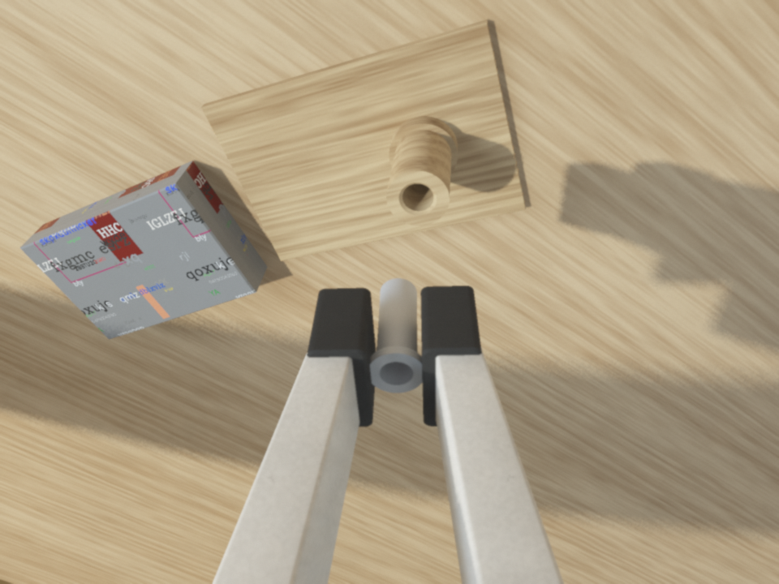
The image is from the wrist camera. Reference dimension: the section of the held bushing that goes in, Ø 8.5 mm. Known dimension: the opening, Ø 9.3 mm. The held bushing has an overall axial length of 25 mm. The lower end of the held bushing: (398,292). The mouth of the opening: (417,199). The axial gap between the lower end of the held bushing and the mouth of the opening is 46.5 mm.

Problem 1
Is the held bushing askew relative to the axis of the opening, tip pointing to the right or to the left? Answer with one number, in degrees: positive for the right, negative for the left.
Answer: -4

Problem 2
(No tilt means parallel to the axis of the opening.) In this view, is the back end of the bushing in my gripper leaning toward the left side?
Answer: No

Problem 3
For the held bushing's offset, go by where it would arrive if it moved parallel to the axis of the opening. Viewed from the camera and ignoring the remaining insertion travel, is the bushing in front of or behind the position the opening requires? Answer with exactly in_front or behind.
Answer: in_front

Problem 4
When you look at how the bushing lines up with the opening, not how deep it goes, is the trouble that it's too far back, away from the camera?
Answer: No

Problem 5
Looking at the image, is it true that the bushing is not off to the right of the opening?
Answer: Yes
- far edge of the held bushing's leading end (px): (396,306)
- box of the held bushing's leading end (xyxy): [380, 278, 416, 306]
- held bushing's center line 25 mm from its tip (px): (396,372)
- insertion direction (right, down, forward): [0.10, -0.63, 0.77]
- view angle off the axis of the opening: 31°
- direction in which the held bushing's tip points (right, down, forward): [0.03, -0.63, 0.78]
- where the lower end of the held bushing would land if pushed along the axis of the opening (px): (412,191)
